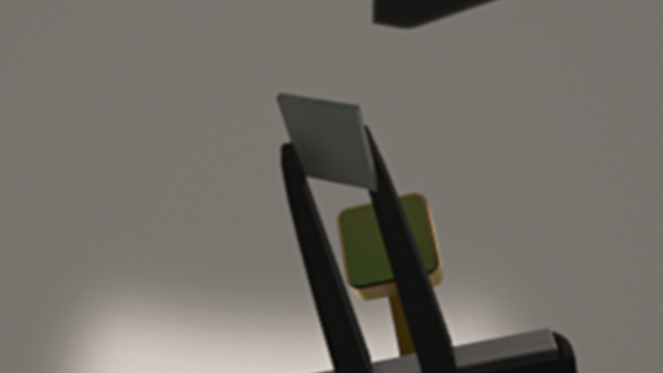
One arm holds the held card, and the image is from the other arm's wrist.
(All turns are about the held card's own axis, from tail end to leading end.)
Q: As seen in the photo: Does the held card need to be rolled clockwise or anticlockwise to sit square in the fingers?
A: Anticlockwise
